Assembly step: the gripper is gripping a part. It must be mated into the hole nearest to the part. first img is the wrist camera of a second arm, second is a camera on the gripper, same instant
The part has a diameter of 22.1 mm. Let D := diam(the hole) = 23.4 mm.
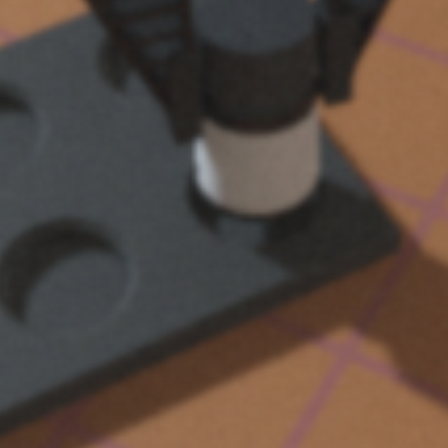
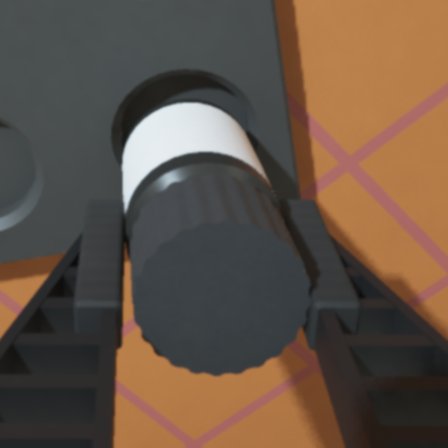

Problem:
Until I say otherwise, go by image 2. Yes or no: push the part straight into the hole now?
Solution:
No. Swing the part's rear end 3° to the left and 6° away from the viewer, pivoting on its leading end. Shift the part 1.6 mm toward the viewer. Then slide it straight in.
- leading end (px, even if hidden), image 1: (258,187)
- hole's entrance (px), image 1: (256,190)
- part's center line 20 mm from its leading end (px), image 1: (256,108)
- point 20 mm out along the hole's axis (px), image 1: (255,122)
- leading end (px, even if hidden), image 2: (185,153)
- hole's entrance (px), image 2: (184,137)
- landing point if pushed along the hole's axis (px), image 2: (183,144)
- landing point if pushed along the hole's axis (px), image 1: (258,197)

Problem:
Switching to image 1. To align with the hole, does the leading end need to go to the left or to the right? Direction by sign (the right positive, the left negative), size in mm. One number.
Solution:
-0.3
